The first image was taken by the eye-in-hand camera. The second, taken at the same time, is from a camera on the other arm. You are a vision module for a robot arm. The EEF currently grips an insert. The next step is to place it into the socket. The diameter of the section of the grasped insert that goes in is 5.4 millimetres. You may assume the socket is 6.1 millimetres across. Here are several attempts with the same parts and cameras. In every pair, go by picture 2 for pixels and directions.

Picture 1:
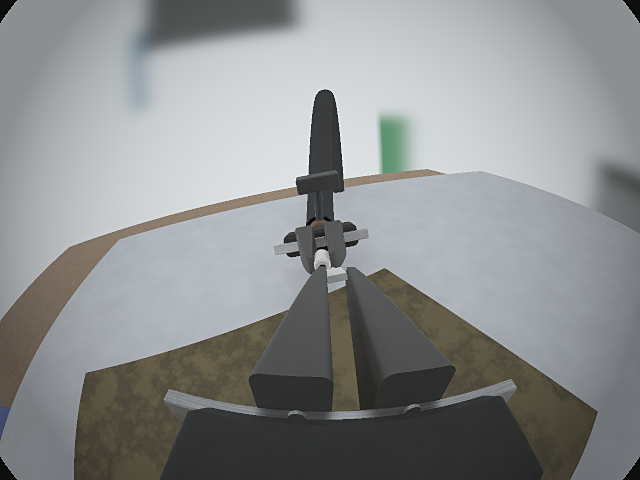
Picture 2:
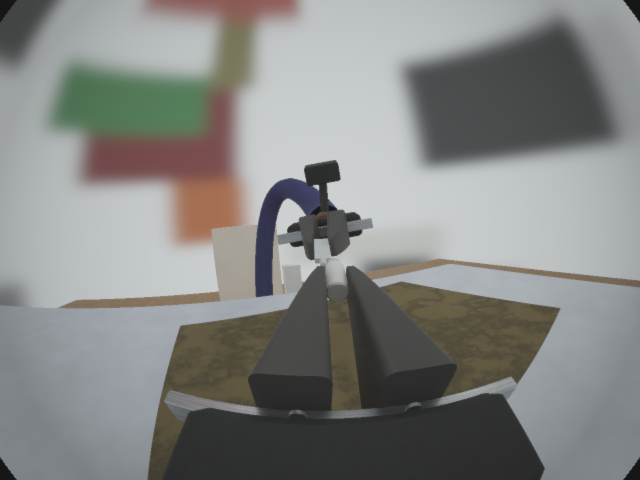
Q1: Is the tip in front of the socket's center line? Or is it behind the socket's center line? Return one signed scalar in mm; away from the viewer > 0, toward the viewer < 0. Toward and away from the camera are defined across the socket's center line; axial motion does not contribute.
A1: 2
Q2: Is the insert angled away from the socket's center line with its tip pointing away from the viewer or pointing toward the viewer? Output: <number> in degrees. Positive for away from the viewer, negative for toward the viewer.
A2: 9.6
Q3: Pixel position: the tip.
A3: (323, 265)
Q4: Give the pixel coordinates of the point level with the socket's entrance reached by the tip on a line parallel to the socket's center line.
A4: (323, 267)
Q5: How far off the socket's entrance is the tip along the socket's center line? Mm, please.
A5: 4 mm

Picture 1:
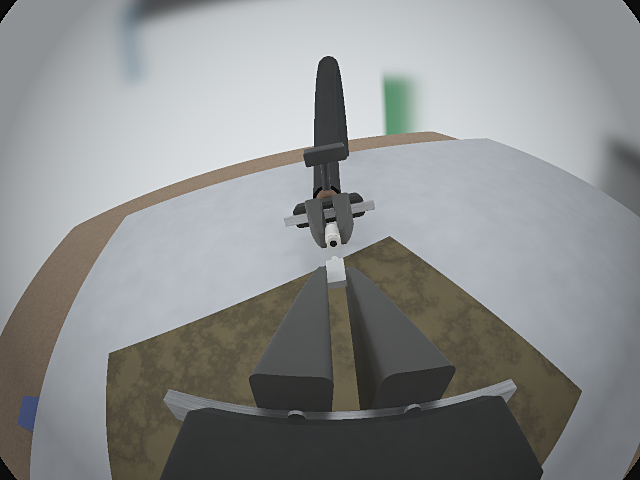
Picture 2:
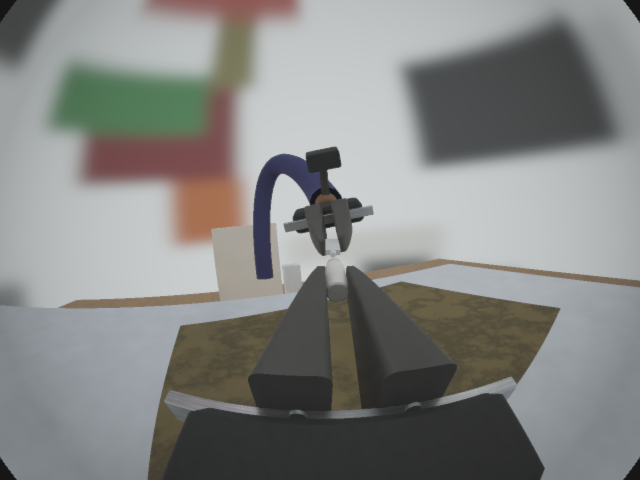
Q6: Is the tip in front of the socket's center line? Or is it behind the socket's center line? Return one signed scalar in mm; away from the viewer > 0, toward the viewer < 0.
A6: 3
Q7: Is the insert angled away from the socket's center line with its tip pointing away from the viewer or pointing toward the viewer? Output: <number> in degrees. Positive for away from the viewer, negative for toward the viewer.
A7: -1.7
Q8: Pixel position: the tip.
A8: (333, 255)
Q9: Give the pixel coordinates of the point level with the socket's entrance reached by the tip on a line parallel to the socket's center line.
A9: (335, 268)
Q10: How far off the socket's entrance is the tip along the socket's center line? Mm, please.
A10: 26 mm
